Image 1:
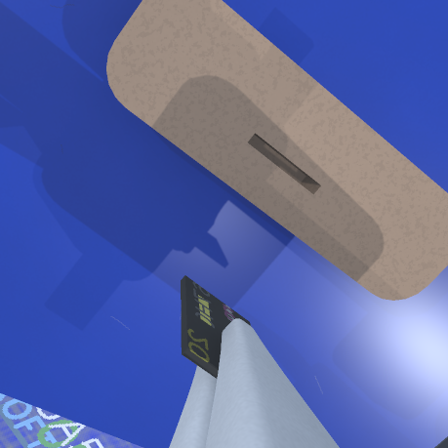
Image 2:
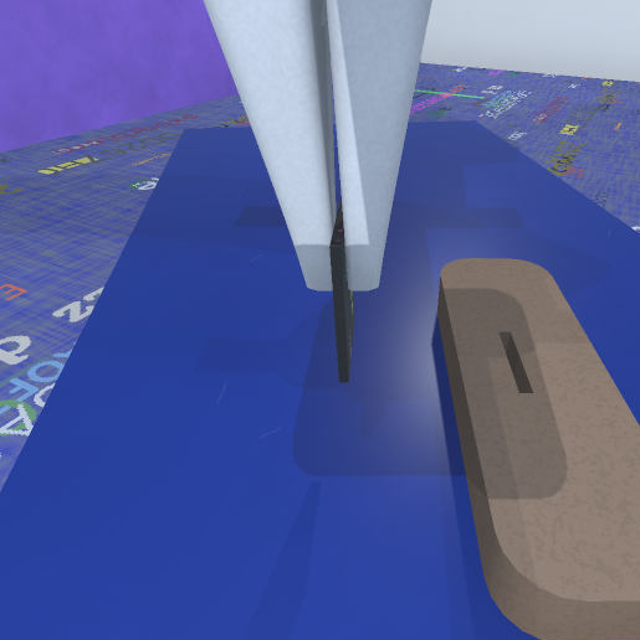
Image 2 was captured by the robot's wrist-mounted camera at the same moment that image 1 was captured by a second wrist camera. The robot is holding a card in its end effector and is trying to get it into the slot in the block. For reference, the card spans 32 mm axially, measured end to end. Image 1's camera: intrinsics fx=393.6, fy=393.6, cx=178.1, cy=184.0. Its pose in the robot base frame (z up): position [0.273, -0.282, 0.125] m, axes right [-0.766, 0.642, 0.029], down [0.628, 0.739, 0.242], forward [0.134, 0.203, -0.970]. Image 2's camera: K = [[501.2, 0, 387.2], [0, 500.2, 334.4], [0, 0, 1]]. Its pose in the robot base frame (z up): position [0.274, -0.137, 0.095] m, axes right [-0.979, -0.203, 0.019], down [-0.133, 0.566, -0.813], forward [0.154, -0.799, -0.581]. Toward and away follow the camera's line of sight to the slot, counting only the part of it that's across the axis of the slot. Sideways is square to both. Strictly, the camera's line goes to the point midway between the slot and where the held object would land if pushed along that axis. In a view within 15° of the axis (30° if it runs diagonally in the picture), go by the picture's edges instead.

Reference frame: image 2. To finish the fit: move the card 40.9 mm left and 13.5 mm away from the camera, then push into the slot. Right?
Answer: No. That move goes the wrong way. Move the card 40.9 mm right and 13.5 mm away from the camera. Then push it straight in.
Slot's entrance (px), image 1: (284, 164)
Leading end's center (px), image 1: (215, 301)
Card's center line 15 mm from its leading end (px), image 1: (221, 332)
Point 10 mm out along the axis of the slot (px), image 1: (296, 171)
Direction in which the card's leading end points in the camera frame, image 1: [0.00, -0.24, 0.97]
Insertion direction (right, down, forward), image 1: [-0.03, -0.24, 0.97]
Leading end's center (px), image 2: (347, 350)
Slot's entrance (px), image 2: (514, 360)
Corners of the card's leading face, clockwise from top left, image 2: (346, 322), (354, 322), (348, 383), (339, 383)
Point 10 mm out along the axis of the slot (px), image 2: (521, 328)
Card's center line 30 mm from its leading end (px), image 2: (341, 229)
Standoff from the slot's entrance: 8.4 mm
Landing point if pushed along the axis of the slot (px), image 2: (348, 377)
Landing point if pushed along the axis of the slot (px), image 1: (212, 286)
